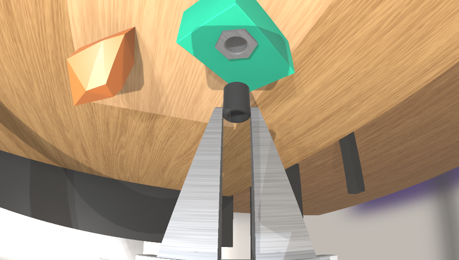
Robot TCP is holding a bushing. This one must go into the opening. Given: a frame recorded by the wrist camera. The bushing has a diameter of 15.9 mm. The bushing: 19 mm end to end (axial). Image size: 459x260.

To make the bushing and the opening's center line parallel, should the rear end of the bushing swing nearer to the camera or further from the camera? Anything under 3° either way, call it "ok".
ok

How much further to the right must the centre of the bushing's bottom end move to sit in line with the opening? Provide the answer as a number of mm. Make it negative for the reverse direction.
0.0

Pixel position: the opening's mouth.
(236, 45)

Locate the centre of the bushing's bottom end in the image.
(236, 89)

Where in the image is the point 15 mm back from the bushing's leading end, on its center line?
(236, 110)

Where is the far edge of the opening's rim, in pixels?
(236, 53)

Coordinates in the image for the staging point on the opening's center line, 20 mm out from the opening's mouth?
(236, 65)

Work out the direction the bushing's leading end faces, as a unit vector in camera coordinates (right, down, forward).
[0.01, -0.88, 0.48]

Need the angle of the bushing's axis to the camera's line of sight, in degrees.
52.6°

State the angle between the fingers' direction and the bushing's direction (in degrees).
0.0°

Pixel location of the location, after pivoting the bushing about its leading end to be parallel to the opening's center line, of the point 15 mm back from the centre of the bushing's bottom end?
(236, 110)

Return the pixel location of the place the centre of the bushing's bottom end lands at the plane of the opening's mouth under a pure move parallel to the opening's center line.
(236, 45)
